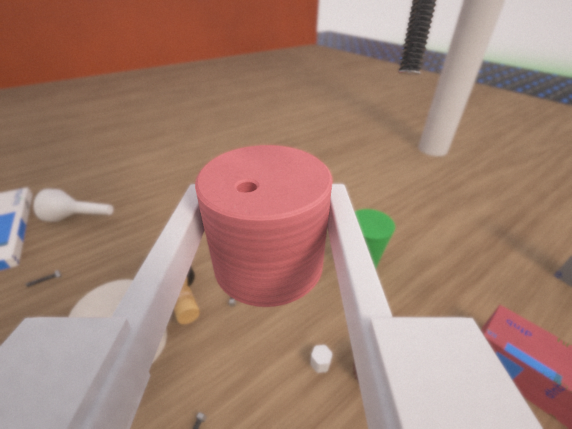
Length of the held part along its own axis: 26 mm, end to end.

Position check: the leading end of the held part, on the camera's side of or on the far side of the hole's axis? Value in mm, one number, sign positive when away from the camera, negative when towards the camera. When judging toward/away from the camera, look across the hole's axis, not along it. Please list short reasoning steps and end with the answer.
Tip at (408, 73), hole at (246, 185)
Gap along the axis ≈ 28.6 mm
Pushed straight in, it lands at (377, 205)
Its miss has a component of 12.9 px towards the camera
Scale that way ≈ 2.37 px/mm
Offset = 12.9 / 2.37 = 5.4 mm
Answer: -5.4

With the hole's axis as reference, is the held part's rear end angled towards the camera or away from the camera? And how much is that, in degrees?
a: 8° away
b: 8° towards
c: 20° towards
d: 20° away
d

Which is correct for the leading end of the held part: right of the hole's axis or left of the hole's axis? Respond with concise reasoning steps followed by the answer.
Tip at (408, 73), hole at (246, 185)
Gap along the axis ≈ 28.6 mm
Pushed straight in, it lands at (377, 205)
Its miss has a component of 131.7 px right
Scale that way ≈ 4.13 px/mm
Offset = 131.7 / 4.13 = 31.9 mm
Answer: Right
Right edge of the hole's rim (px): (256, 185)
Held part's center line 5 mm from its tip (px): (415, 41)
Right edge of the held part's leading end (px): (420, 75)
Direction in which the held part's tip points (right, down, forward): [-0.10, 0.94, 0.33]
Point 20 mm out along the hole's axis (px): (239, 106)
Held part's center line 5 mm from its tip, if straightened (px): (416, 41)
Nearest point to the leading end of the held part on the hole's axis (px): (234, 62)
